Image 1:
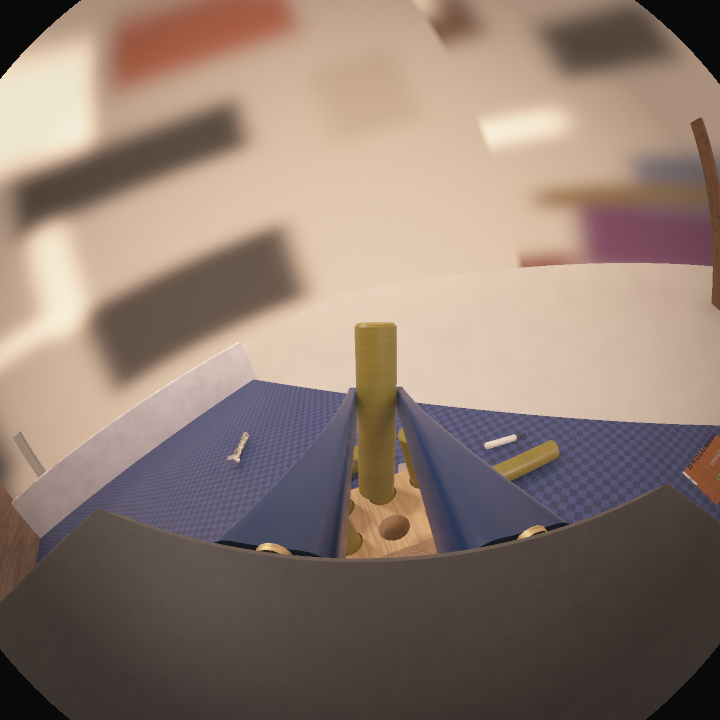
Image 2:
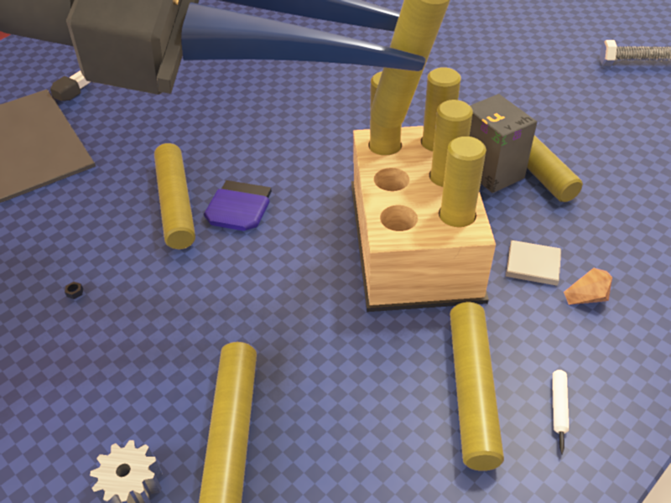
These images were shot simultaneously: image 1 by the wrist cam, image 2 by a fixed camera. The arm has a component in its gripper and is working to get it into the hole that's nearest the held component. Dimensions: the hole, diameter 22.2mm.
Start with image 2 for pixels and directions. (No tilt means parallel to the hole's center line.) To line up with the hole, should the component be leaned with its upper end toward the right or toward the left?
Its upper end should be leaned toward the left.

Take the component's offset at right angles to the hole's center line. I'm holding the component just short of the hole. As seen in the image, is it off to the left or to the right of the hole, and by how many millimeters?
To the left, 4.1 mm

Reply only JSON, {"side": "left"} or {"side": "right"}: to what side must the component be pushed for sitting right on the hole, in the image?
{"side": "right"}

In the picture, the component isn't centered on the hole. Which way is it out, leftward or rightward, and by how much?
Leftward, 4.1 mm

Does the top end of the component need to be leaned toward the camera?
No

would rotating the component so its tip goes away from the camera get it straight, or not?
no
